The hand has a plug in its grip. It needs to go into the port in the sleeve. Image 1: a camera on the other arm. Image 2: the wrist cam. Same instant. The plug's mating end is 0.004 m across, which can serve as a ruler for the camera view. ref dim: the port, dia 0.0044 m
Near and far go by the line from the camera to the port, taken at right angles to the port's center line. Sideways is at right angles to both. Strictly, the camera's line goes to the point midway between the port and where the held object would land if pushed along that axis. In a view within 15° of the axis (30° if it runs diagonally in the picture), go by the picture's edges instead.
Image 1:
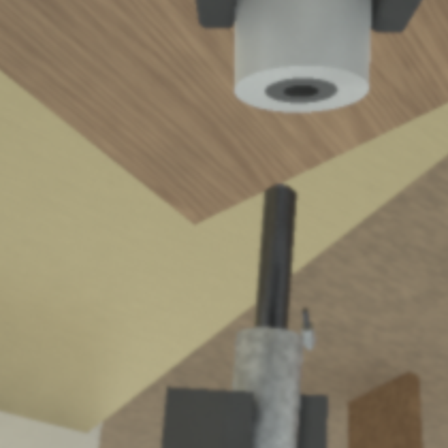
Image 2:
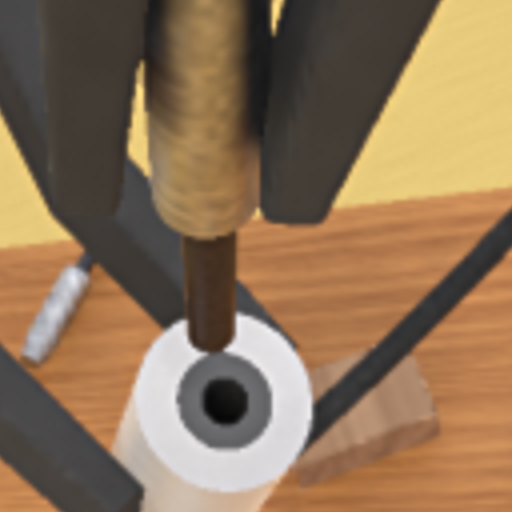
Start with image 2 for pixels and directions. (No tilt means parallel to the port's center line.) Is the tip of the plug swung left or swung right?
It's swung right.
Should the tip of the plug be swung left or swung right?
It should be swung left.
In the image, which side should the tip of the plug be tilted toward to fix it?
Left
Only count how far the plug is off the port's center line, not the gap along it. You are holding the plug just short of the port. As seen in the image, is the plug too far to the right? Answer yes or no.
No
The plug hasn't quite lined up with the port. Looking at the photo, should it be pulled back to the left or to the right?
It should be pulled back to the right.
